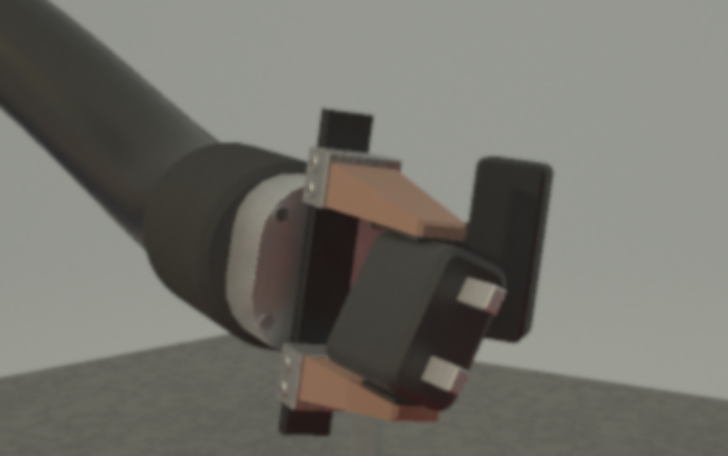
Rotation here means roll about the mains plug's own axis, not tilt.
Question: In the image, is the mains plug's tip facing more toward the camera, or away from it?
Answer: Toward
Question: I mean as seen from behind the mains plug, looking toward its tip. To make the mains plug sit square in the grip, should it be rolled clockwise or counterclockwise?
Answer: Clockwise
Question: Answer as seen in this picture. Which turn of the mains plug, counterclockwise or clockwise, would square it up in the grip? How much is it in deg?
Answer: Counterclockwise, 19.4°
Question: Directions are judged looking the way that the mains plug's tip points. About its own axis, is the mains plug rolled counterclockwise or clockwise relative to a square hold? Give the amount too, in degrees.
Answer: Counterclockwise, 19.4°
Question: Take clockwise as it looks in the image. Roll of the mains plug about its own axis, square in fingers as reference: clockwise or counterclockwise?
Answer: Clockwise
